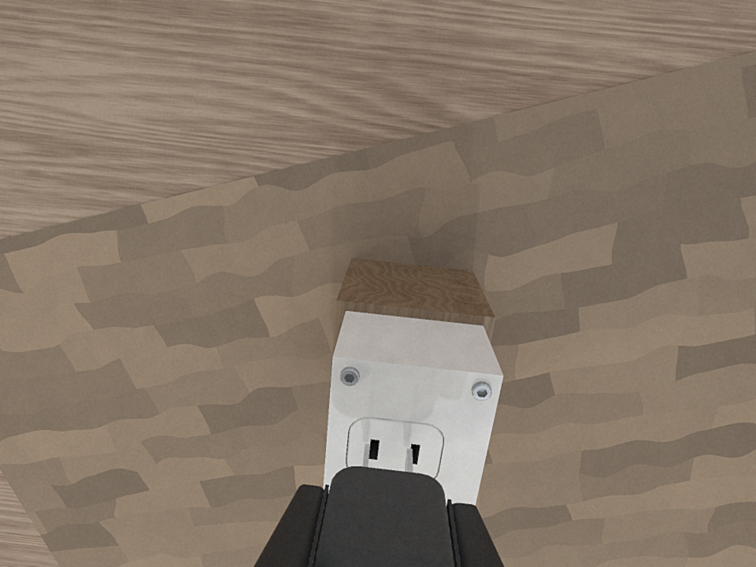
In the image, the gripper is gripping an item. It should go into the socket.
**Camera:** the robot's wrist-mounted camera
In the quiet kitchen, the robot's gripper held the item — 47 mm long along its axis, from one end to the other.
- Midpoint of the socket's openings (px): [394, 451]
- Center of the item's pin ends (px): [387, 454]
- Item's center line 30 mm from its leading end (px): [384, 534]
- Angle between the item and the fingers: 0.0°
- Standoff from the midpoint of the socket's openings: 4 mm
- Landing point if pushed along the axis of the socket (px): [387, 445]
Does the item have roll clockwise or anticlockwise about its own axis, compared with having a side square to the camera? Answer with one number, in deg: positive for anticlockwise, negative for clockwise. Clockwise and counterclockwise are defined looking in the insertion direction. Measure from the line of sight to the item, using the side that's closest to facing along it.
-4.3
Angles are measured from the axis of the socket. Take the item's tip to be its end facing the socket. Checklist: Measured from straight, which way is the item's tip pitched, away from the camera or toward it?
The tip is pitched 2.7° away from the camera.
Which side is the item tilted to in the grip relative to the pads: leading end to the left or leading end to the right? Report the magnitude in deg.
0.0°
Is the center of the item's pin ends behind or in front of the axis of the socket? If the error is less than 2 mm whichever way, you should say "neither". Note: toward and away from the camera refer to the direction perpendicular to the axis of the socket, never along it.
In front
